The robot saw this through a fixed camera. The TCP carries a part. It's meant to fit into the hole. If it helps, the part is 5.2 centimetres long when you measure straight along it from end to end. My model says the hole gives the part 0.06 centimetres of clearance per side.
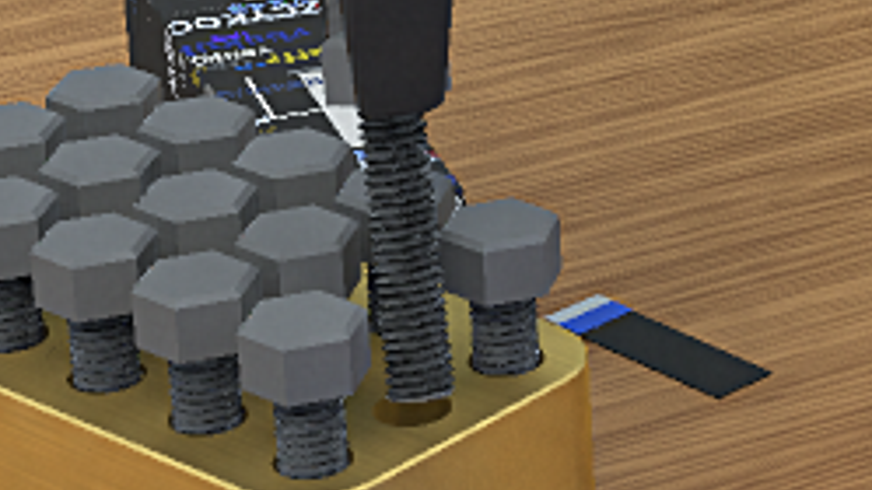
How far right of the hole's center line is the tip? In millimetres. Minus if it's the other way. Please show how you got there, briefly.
Tip at (421, 395), hole at (412, 408)
Gap along the axis ≈ 1.8 mm
Pushed straight in, it lands at (422, 406)
Its miss has a component of 10.4 px right
Scale that way ≈ 7.15 px/mm
Offset = 10.4 / 7.15 = 1.5 mm
So: 1.5
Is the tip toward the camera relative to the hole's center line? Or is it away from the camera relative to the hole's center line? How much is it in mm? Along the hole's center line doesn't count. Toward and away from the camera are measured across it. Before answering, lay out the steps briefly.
Tip at (421, 395), hole at (412, 408)
Gap along the axis ≈ 1.8 mm
Pushed straight in, it lands at (422, 406)
Its miss has a component of 0.7 px away from the camera
Scale that way ≈ 3.25 px/mm
Offset = 0.7 / 3.25 = 0.2 mm
So: Away, 0.2 mm
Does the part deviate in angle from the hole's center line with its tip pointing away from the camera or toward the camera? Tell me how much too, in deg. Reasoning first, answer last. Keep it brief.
If it were straight, the part would be seen about 63° from end-on
It's seen about 78° from end-on
Its upper end leans 78 - 63 = 15° away from the camera, so its tip points toward the camera
So: Toward, 15 deg
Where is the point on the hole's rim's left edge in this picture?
(372, 411)
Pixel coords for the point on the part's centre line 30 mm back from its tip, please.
(399, 188)
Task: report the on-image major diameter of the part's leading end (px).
68 px
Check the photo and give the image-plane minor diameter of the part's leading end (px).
14 px
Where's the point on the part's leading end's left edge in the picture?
(387, 399)
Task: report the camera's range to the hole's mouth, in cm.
55.0 cm
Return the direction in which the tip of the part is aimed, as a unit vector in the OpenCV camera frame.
[0.09, 0.99, 0.10]
